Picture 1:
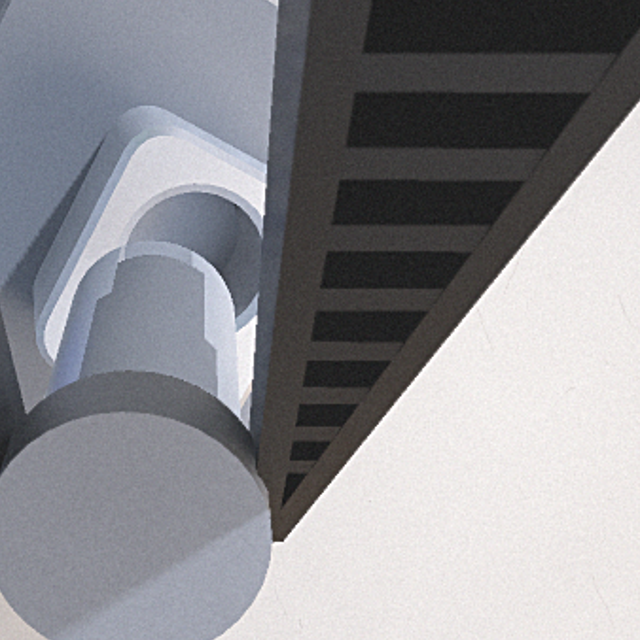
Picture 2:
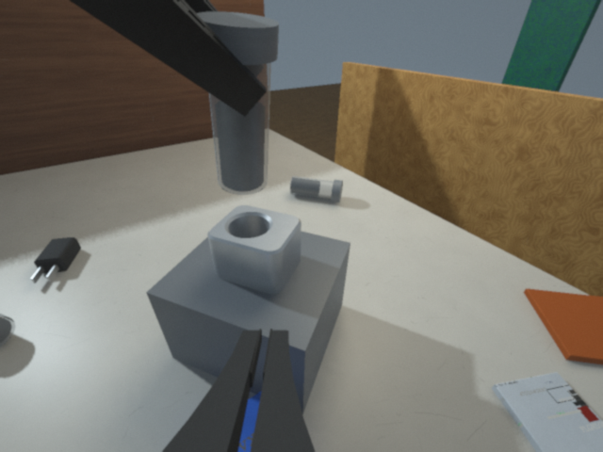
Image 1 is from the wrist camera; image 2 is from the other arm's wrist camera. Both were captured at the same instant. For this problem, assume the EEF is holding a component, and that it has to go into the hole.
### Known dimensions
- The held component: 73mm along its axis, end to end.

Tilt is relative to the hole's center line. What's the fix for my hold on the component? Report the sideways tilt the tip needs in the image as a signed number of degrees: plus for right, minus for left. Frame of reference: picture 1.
-8°
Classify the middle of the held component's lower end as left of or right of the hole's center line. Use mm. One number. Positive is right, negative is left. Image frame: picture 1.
-11.6
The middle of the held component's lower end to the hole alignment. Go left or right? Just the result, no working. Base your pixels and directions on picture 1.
Right
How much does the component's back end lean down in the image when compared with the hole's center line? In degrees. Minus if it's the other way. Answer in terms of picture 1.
4
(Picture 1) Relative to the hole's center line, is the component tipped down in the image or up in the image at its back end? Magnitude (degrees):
Down, 4 degrees
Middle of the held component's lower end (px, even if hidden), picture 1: (153, 318)
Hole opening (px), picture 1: (196, 266)
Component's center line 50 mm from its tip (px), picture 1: (138, 454)
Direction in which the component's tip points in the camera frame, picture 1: [0.01, -0.45, 0.89]
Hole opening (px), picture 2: (248, 224)
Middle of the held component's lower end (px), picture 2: (243, 182)
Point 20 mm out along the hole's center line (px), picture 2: (246, 196)
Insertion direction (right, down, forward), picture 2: [-0.01, 0.82, 0.57]
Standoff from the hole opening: 35.1 mm
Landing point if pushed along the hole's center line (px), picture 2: (248, 234)
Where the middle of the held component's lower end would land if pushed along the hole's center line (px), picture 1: (133, 268)
